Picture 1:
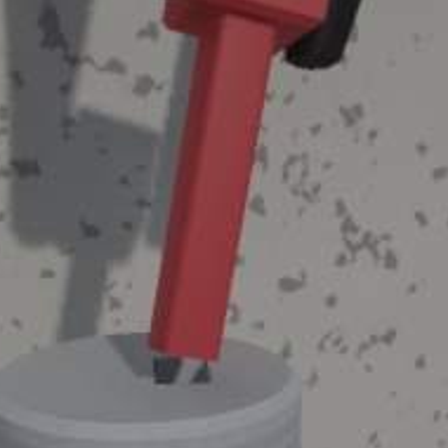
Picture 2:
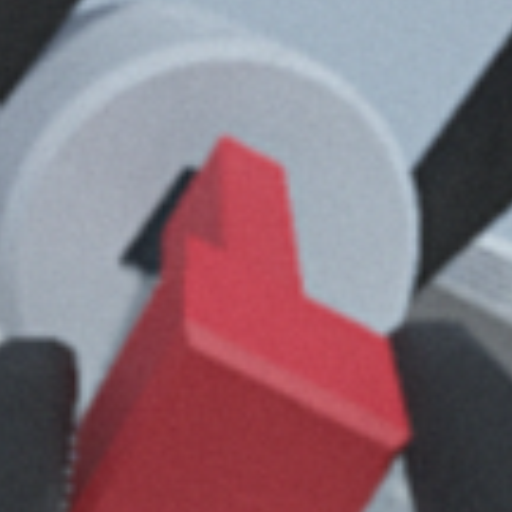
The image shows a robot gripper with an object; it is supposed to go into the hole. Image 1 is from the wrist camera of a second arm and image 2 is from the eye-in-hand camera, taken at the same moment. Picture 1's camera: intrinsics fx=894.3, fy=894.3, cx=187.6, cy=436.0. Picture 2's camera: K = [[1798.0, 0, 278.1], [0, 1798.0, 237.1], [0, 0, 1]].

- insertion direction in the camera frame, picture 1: [0.02, 0.93, 0.37]
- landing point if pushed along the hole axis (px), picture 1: x=181, y=381
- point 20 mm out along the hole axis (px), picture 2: x=247, y=293
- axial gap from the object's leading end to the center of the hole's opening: 0.37 cm
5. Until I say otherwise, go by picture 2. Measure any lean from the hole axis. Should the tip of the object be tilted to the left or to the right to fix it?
The tip should be tilted to the left.
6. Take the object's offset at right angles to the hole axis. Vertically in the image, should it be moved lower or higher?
Lower
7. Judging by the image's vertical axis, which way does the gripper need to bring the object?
Down
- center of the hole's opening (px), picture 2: x=181, y=234
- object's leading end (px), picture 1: x=181, y=354
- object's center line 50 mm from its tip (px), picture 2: x=234, y=426
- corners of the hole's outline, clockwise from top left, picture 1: x=152, y=358, x=206, y=356, x=213, y=383, x=154, y=385
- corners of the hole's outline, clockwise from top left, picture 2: x=187, y=161, x=247, y=203, x=175, y=305, x=113, y=265
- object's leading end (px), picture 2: x=224, y=202
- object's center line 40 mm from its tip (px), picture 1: x=235, y=37
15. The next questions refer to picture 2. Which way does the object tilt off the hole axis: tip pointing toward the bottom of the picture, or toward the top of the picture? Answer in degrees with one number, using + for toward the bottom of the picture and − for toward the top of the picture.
-3
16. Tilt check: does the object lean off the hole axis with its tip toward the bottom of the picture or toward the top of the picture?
up
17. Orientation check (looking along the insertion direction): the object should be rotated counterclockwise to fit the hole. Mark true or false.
False
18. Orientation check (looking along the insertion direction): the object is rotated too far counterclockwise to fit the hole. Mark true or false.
True
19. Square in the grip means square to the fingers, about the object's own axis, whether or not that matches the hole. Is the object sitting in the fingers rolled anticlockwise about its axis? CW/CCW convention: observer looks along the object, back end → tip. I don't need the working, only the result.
no
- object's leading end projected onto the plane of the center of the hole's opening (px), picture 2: x=212, y=193
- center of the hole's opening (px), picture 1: x=181, y=370
